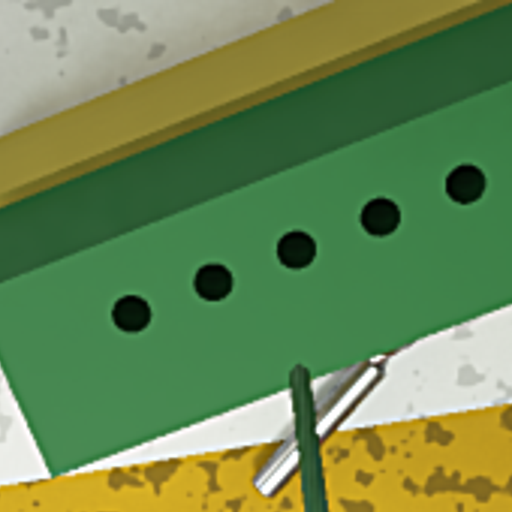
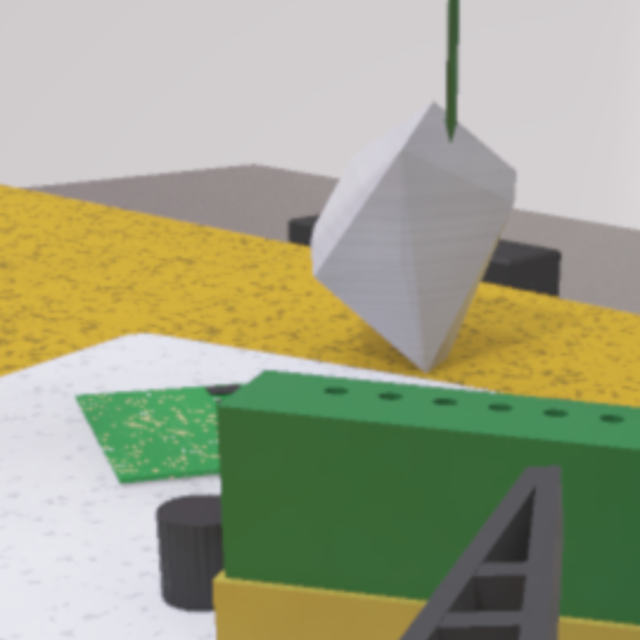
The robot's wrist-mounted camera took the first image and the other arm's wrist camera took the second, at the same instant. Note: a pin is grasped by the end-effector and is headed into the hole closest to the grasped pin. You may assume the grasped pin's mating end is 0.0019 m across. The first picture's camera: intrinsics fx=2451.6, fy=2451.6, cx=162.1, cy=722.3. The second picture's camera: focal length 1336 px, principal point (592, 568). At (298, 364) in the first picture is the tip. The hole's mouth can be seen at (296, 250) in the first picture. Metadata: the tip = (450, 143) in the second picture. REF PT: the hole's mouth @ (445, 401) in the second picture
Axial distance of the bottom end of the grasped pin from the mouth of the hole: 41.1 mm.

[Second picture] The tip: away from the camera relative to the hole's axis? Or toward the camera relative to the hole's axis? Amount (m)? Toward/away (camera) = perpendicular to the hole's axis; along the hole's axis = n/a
0.003 m away

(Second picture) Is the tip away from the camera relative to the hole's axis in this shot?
Yes

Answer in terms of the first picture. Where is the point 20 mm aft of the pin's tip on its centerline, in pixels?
(308, 449)

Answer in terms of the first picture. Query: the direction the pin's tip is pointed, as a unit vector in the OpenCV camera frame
[0.01, -0.47, 0.88]

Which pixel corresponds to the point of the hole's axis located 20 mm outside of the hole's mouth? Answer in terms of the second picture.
(448, 281)

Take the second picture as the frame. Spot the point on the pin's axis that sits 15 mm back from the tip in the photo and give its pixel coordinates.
(453, 39)

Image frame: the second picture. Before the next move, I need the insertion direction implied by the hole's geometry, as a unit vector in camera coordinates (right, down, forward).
[-0.07, 0.91, 0.41]

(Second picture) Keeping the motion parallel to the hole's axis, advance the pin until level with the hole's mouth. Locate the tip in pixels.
(445, 396)

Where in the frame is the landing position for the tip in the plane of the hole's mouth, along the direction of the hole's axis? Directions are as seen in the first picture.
(281, 228)
